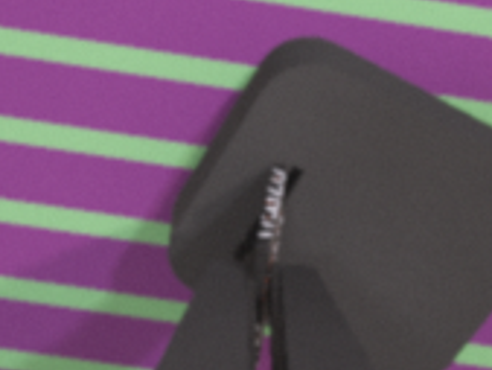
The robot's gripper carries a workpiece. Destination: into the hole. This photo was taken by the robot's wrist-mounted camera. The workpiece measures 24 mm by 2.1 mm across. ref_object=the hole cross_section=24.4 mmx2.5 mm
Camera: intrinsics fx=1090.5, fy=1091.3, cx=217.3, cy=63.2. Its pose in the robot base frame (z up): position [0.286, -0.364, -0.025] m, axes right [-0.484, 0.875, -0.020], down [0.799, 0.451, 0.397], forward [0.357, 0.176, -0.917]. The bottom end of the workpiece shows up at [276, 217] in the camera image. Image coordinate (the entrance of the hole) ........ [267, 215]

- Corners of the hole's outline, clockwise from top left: [293, 166], [303, 171], [243, 262], [232, 257]
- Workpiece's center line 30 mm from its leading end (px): [258, 301]
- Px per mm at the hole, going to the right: 5.0
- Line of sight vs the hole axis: 31 degrees
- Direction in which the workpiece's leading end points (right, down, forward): [0.15, -0.35, 0.92]
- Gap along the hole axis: 2 mm
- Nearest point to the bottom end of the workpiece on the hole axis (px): [267, 220]
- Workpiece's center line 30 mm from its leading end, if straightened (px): [281, 308]
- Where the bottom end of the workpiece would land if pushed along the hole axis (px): [275, 213]
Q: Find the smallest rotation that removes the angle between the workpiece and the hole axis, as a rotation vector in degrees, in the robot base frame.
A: [-8, -1, 0]
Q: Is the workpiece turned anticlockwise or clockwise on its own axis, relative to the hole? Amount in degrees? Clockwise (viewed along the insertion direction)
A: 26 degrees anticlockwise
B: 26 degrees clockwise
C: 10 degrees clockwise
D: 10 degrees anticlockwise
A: A
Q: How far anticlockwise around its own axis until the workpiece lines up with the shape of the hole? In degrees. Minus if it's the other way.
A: -26
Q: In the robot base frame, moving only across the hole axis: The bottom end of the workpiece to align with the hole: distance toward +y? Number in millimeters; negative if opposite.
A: -1
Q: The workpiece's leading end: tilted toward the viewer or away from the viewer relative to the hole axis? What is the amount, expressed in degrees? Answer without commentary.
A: Away, 3 degrees
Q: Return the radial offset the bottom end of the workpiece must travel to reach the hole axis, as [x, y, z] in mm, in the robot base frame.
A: [1.3, -1.2, 0.0]
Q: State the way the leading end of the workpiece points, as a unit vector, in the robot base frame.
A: [-0.02, 0.14, -0.99]
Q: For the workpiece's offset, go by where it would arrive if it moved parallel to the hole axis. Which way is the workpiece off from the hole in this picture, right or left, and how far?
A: Right, 2 mm
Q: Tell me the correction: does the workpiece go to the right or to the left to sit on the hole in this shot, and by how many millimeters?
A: To the left, 2 millimeters
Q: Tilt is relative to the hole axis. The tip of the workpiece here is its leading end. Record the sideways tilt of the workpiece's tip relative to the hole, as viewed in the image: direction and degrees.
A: Right, 7°
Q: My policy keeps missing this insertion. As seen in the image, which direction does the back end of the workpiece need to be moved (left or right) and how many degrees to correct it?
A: Right, 7 degrees
